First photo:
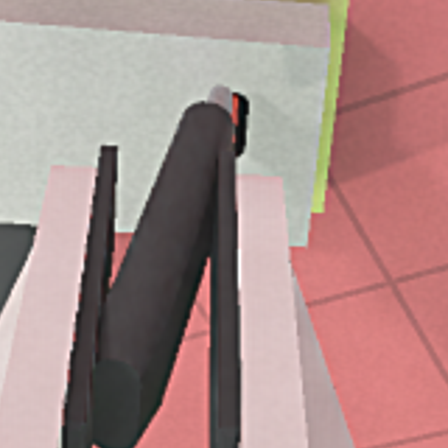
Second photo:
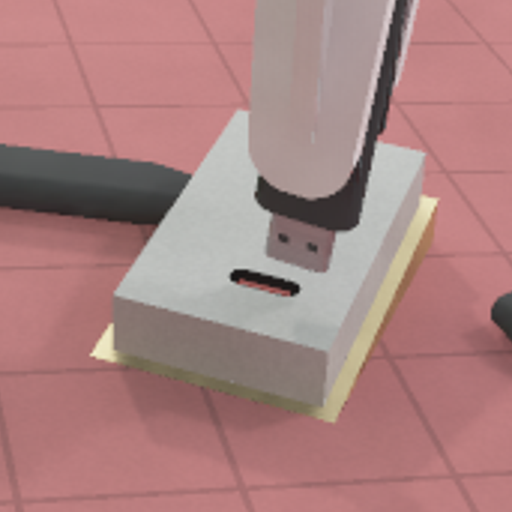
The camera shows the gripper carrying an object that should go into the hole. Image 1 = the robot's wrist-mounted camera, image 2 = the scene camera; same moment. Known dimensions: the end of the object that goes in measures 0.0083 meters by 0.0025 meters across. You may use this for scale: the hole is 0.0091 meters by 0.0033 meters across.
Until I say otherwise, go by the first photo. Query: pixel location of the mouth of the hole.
[232, 126]

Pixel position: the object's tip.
[220, 117]

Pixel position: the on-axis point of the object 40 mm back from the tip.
[124, 380]

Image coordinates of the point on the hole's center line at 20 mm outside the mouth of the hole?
[221, 251]

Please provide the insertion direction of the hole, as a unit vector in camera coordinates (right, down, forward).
[0.04, -0.47, 0.88]

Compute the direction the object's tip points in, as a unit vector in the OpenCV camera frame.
[0.17, -0.40, 0.90]

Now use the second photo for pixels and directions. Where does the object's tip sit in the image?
[296, 261]

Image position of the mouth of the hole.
[264, 282]

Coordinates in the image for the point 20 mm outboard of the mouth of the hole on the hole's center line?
[273, 147]

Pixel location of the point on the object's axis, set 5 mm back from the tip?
[303, 226]

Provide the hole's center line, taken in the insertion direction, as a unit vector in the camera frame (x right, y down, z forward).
[-0.04, 0.86, 0.51]

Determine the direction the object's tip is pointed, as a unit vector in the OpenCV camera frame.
[-0.15, 0.90, 0.41]

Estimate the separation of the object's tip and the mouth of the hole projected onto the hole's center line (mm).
3 mm

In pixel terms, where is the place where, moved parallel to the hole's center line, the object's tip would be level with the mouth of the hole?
[294, 283]

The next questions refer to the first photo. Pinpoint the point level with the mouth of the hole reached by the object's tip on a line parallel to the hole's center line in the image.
[221, 99]

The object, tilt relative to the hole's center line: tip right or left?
right

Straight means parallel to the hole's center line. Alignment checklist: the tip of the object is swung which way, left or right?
right

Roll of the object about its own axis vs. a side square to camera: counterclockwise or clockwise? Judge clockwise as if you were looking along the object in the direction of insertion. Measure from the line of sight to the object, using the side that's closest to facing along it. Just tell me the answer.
counterclockwise

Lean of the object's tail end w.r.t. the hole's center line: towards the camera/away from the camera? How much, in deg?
towards, 3.9°

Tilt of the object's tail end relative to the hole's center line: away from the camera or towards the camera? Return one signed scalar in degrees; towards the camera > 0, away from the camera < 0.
3.9

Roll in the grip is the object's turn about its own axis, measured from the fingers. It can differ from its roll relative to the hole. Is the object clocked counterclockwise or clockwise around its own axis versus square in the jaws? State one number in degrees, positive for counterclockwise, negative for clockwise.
0.0

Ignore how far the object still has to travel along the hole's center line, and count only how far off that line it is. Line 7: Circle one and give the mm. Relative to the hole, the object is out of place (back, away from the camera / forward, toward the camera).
Forward, toward the camera, 3 mm

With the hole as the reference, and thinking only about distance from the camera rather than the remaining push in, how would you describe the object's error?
Closer to the camera than the target

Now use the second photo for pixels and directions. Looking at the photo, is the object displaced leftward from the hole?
No

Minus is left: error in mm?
4 mm
